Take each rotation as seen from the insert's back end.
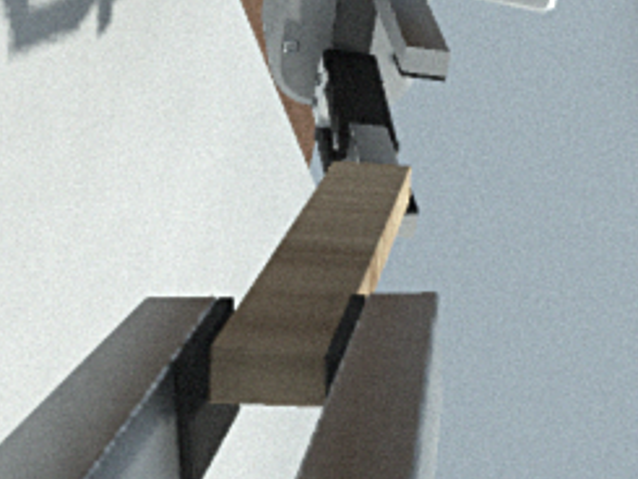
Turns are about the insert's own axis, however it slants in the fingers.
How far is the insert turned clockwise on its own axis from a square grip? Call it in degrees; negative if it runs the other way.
5
